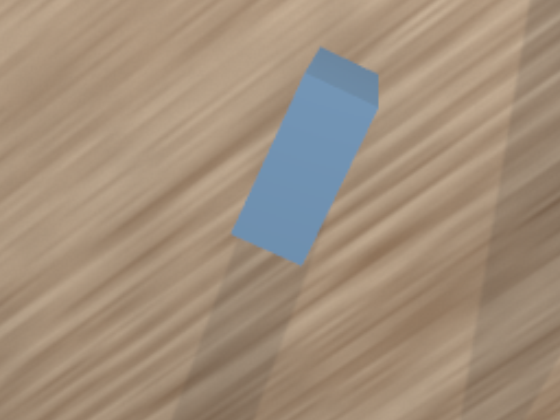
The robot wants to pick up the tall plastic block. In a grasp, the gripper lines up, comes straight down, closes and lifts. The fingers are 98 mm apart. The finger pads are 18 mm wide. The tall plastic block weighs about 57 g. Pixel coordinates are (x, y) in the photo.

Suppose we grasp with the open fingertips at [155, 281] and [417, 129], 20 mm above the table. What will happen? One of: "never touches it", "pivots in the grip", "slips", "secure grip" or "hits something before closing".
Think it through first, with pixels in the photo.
Way in: clear.
The fingers overlap it by 42 mm from their tips.
They meet a corner or a slope.
That's too steep for friction to hold.
Answer: slips
